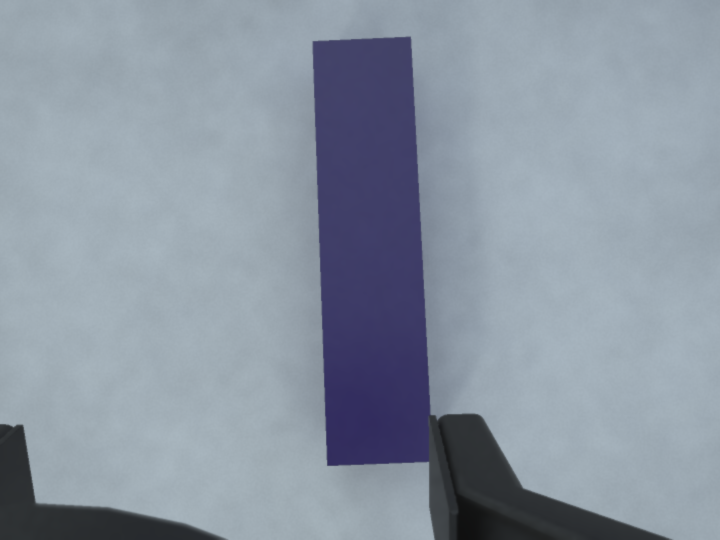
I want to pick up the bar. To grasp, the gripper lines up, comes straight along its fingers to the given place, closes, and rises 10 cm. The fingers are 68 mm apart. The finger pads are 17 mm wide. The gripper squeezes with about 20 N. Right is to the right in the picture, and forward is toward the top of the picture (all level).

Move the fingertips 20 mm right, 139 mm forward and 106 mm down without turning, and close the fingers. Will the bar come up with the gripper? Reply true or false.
false

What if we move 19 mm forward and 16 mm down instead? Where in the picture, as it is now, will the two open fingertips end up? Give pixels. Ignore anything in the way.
[77, 356] and [420, 348]

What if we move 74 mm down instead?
[164, 420] and [405, 414]

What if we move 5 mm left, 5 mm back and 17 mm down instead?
[49, 481] and [396, 473]

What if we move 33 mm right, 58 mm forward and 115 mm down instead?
[299, 239] and [492, 234]

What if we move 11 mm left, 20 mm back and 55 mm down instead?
[96, 509] and [367, 503]

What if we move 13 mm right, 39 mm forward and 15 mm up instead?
[78, 233] and [517, 222]
